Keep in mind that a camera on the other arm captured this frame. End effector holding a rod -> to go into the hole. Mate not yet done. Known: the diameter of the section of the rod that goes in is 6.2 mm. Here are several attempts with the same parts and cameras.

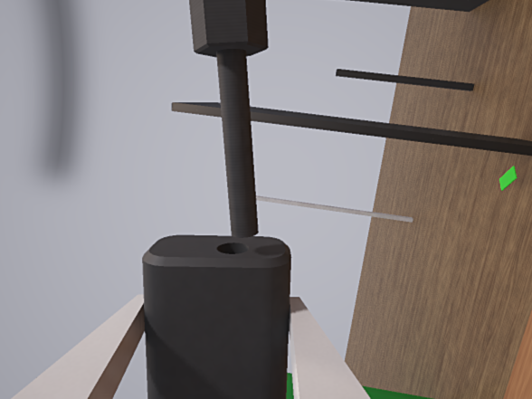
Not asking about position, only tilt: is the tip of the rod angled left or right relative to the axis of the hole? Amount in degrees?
Right, 5 degrees

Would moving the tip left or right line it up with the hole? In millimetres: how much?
Left, 2.8 mm
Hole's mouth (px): (232, 248)
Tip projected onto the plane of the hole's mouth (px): (244, 253)
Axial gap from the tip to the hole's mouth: 4.8 mm

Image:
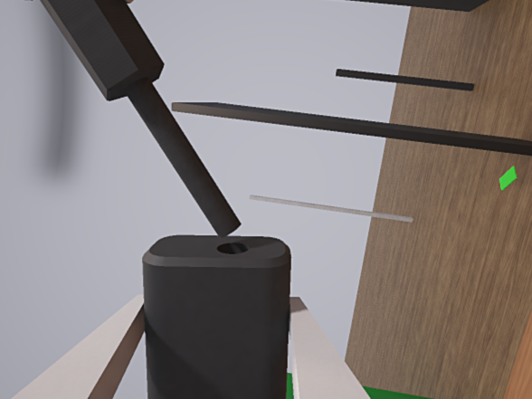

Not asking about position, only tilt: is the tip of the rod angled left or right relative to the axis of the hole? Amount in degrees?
Right, 32 degrees

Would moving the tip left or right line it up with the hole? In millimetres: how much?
Right, 0.6 mm
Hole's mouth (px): (232, 248)
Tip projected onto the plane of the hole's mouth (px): (230, 245)
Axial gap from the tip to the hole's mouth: 3.9 mm

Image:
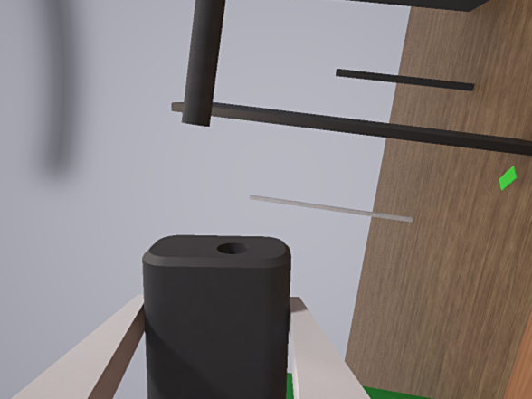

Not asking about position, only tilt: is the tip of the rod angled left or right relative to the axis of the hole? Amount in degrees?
Left, 7 degrees

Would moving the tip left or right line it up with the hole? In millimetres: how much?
Right, 8.4 mm
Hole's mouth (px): (232, 248)
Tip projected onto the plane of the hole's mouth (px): (197, 247)
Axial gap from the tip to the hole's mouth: 28.9 mm

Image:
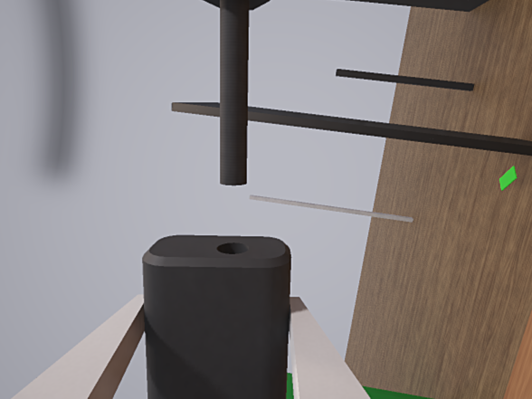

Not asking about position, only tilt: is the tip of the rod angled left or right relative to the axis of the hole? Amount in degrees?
0 degrees

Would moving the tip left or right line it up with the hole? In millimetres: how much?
0.0 mm
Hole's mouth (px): (232, 248)
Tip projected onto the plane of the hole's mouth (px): (232, 248)
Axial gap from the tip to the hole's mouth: 15.7 mm
